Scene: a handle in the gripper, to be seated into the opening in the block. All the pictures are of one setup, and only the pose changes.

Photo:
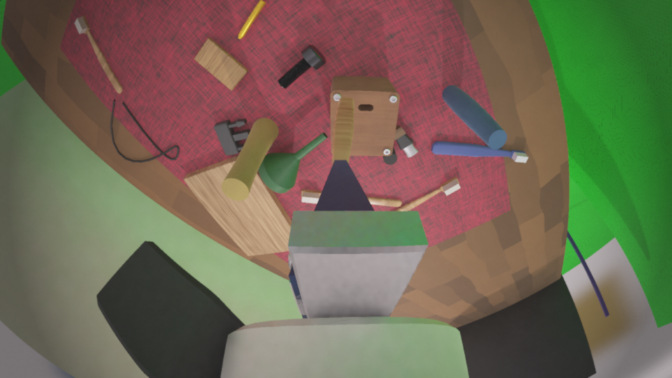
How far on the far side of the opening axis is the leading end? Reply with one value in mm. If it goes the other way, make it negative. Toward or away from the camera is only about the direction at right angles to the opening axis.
-11.5

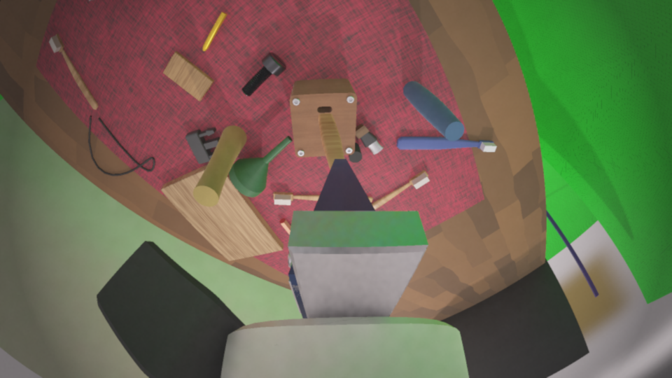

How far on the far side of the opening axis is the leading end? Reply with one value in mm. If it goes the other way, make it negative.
-0.2

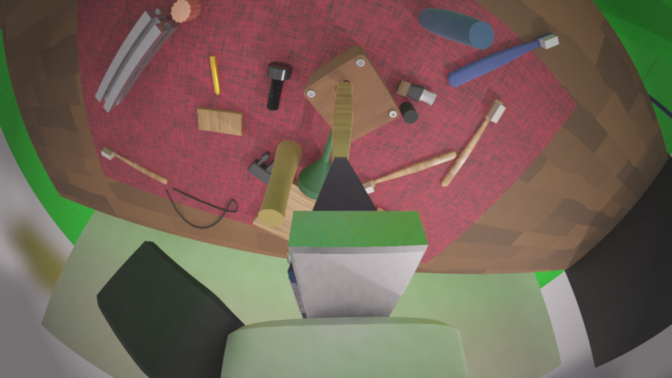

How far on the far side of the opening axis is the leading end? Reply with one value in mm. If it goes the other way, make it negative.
-2.6

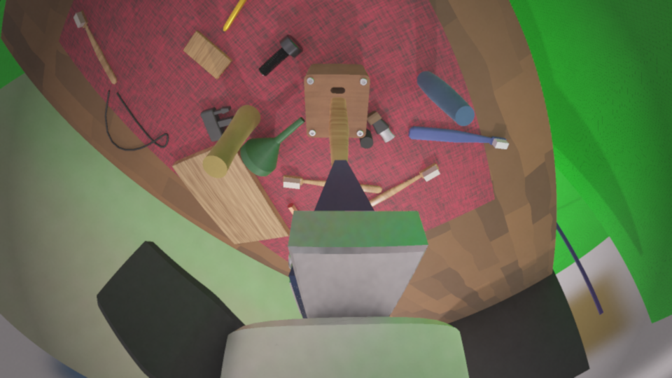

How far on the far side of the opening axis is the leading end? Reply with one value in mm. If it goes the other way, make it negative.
0.0

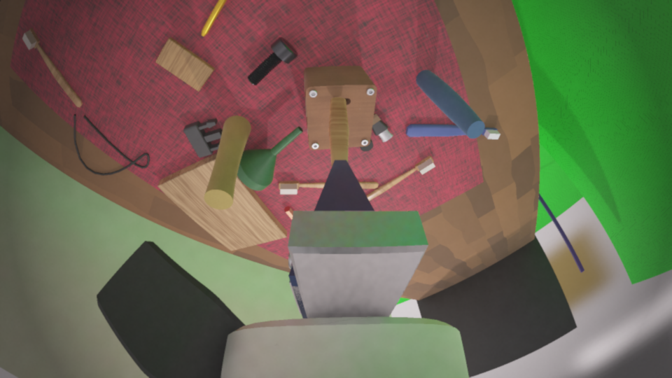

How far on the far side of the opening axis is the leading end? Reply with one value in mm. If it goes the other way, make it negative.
-4.6
